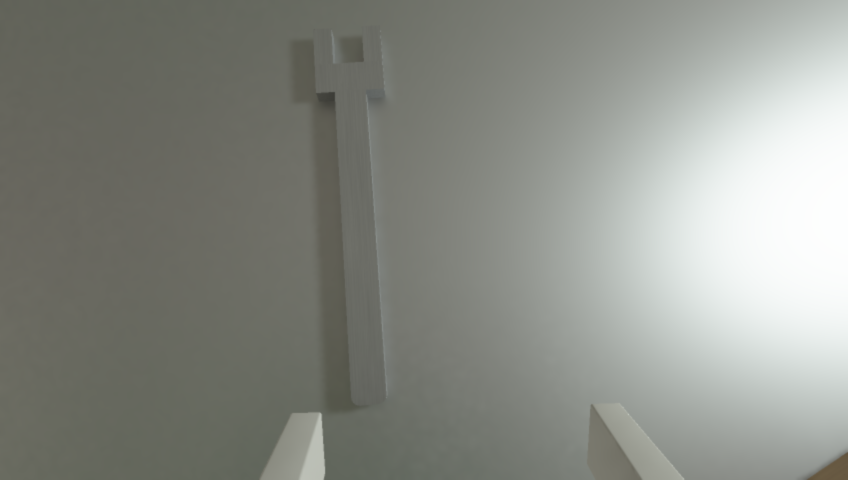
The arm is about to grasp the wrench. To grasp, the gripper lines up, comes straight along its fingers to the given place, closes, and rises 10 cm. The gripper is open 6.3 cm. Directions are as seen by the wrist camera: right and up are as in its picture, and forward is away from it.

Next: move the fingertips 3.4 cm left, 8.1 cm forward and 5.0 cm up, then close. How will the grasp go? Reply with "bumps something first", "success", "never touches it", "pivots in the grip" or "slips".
success

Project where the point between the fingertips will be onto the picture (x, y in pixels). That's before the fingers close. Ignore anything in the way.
(358, 233)

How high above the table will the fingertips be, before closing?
0.9 cm

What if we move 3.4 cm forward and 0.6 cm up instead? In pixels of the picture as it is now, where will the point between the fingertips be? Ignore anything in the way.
(449, 375)

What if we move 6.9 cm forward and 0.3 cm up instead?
(445, 358)

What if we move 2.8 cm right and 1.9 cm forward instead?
(554, 412)

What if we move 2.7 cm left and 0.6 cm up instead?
(343, 413)

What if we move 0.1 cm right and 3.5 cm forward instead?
(453, 395)
